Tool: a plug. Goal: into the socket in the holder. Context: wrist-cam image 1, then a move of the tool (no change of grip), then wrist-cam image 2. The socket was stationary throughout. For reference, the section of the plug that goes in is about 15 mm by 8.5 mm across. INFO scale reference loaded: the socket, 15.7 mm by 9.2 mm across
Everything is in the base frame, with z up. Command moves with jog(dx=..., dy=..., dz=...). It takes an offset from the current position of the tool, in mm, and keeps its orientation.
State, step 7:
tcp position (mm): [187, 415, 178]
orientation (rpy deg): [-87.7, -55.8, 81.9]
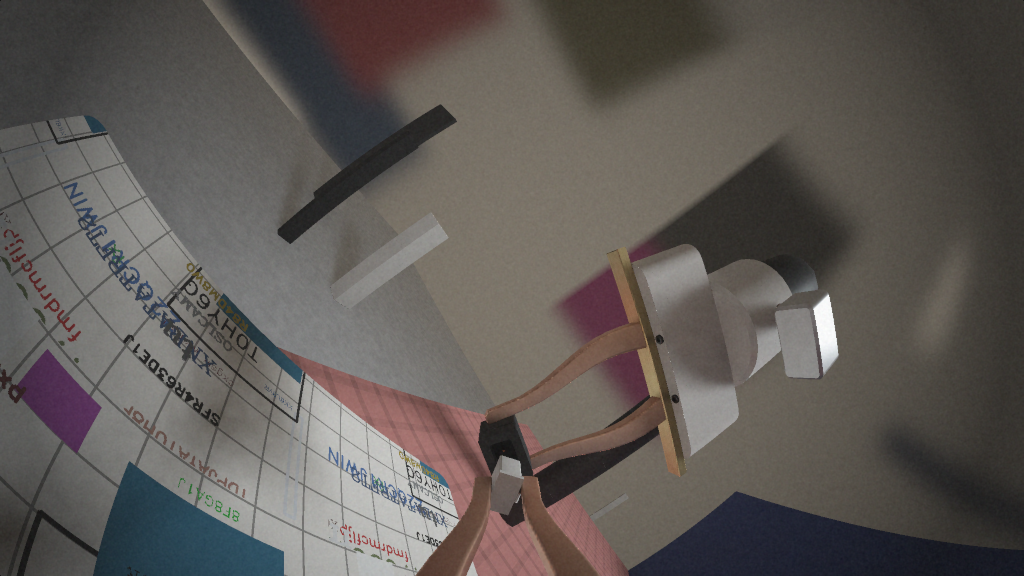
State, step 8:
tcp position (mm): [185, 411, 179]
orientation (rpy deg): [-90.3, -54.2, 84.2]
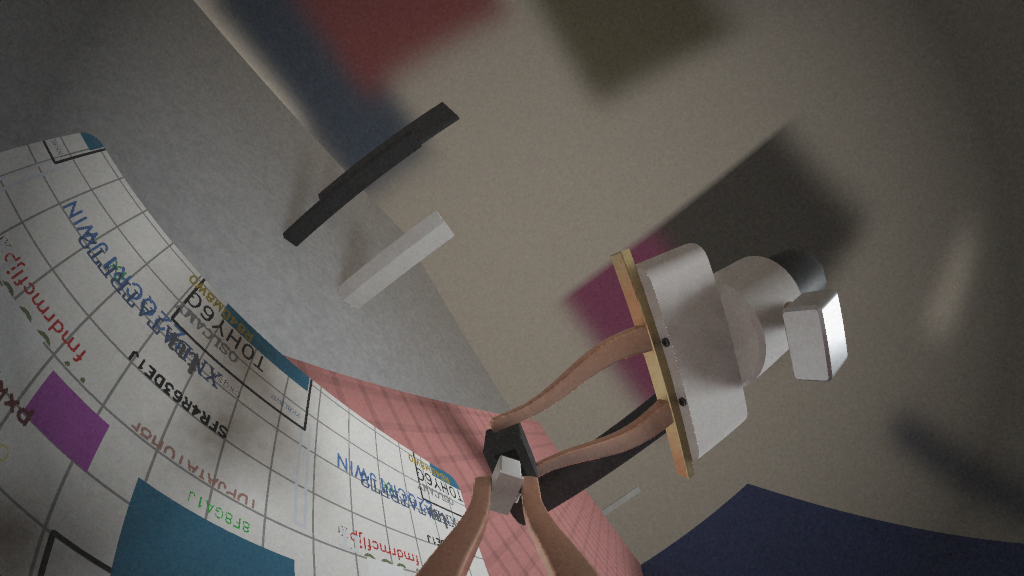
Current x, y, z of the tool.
[185, 411, 179]

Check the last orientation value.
[-90.3, -54.2, 84.2]
